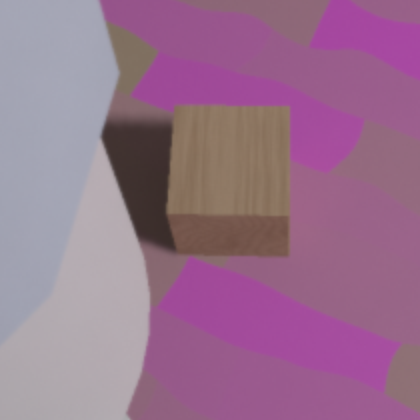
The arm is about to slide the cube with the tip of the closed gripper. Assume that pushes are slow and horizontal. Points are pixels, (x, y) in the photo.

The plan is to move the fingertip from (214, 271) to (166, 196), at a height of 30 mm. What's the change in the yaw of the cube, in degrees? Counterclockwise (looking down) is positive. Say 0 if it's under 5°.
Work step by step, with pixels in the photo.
In the photo, it goes mostly up.
The center of mass is at (232, 182). Projected to the push's height, it's at (230, 166).
The push's line passes left of the center of mass.
Pushing up, left of the center of mass, turns it clockwise.
Answer: -32
